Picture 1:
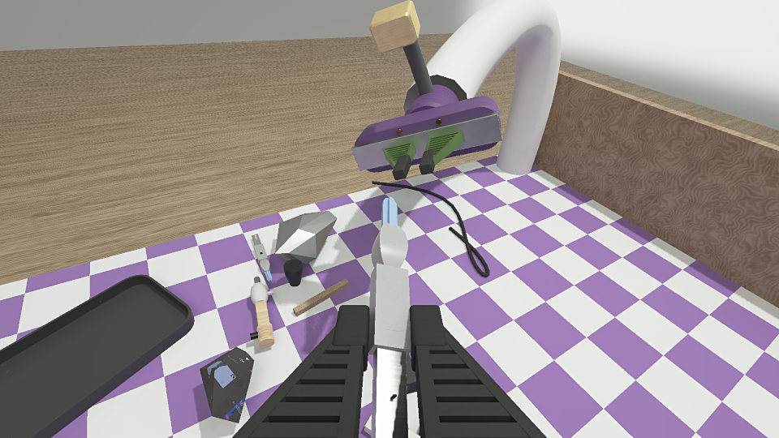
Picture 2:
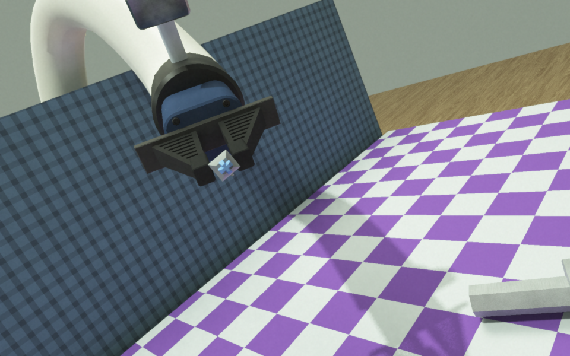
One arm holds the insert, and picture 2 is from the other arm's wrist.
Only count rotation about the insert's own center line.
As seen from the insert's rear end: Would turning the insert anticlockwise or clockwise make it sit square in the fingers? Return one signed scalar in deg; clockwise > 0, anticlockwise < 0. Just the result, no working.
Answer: -19

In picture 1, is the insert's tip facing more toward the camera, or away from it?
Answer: Away
